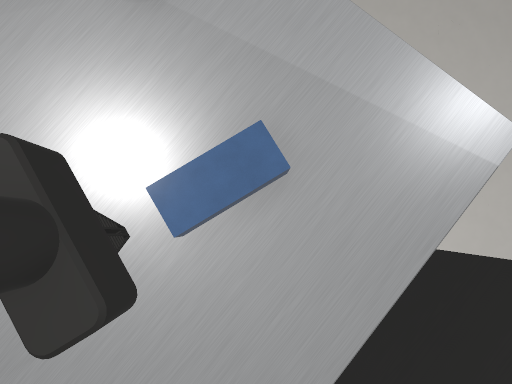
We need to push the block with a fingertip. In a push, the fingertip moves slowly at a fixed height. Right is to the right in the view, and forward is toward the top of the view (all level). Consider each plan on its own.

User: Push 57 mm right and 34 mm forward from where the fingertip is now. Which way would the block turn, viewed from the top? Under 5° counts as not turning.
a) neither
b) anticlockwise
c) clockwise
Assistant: a

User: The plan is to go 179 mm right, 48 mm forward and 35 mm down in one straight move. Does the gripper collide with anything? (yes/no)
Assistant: yes

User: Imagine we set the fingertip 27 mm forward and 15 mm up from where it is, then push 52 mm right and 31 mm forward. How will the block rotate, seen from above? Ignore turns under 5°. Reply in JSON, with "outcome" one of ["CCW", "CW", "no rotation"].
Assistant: {"outcome": "CW"}

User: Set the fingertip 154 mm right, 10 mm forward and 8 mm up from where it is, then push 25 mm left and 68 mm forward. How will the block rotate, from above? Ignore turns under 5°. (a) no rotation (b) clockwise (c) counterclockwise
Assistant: c

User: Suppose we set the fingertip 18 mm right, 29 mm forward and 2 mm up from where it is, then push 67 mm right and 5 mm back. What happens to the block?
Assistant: It slides, and turns counterclockwise by about 10° (seen from above).

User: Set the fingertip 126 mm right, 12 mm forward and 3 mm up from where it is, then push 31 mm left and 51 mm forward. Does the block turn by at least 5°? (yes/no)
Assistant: no

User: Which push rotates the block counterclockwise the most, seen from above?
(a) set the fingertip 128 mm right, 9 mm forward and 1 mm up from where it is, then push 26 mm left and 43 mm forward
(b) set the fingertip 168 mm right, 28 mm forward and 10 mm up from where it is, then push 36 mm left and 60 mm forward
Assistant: (b)

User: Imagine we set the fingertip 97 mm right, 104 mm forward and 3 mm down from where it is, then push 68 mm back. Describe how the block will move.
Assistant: It slides along with almost no turn.

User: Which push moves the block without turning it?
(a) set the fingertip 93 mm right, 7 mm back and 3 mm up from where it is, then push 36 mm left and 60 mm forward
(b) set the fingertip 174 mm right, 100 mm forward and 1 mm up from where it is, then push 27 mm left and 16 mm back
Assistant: (b)

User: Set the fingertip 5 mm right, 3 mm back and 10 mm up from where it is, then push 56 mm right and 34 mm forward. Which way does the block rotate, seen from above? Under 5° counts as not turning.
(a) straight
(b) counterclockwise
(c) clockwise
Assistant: a

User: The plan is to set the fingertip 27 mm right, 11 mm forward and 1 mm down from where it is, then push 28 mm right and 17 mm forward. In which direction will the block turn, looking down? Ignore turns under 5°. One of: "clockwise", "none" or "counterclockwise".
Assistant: none
